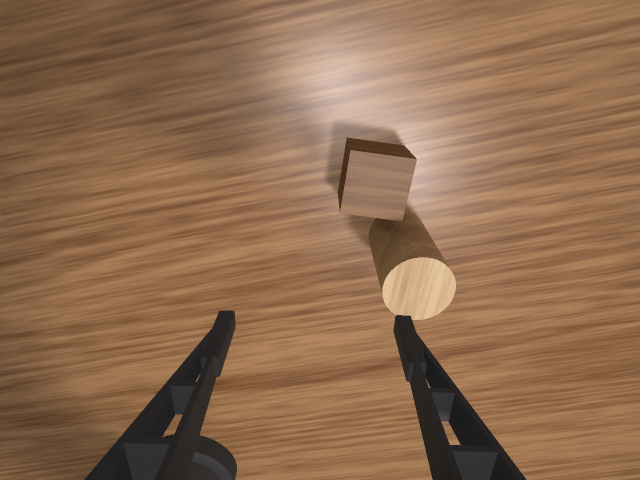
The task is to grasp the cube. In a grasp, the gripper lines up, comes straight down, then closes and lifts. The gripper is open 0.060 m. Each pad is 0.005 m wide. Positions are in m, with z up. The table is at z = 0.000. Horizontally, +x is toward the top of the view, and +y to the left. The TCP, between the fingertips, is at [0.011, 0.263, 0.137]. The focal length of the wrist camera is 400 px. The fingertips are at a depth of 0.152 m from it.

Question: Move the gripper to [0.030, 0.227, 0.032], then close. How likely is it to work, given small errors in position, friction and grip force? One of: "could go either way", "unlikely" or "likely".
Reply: likely

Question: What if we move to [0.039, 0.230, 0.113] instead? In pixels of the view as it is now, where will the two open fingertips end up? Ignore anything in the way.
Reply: [322, 227] and [470, 231]

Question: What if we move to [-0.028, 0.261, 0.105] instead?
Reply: [257, 344] and [379, 347]
